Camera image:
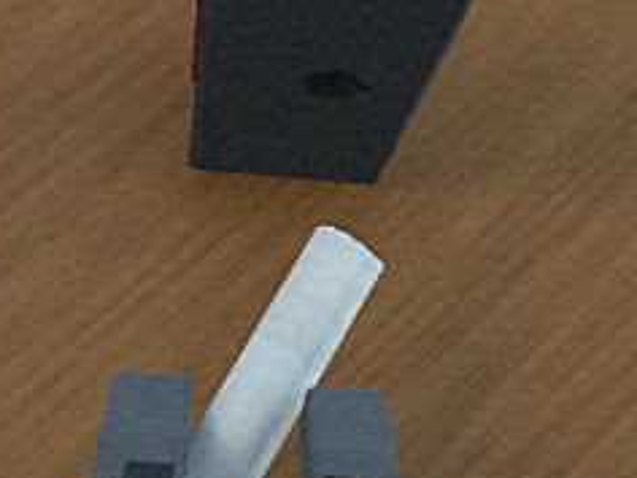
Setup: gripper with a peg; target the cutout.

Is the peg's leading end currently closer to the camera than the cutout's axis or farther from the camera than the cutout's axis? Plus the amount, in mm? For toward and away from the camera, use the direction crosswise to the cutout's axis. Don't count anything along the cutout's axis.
4 mm closer
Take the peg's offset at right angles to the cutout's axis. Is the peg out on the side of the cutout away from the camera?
No
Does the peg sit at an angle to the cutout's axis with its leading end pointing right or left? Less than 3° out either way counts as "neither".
right
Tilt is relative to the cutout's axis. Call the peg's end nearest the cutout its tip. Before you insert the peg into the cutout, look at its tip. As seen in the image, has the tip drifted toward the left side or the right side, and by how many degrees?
The right side, 28 degrees
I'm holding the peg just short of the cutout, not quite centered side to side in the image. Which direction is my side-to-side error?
Rightward.
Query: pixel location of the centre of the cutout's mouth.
[331, 85]
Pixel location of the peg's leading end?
[346, 242]
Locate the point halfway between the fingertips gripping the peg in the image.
[245, 412]
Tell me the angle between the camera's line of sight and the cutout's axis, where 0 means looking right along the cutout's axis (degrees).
63
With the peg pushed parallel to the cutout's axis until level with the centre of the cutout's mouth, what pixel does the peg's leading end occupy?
[350, 70]
